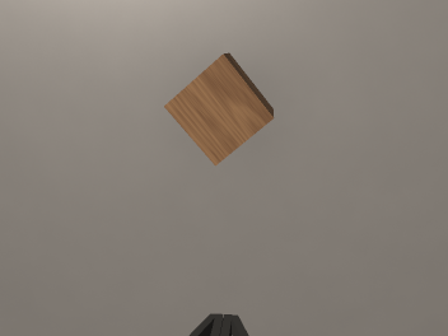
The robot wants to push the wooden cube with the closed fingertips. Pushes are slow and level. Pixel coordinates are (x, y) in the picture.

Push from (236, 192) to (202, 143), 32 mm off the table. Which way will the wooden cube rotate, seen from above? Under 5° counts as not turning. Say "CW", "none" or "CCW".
CW
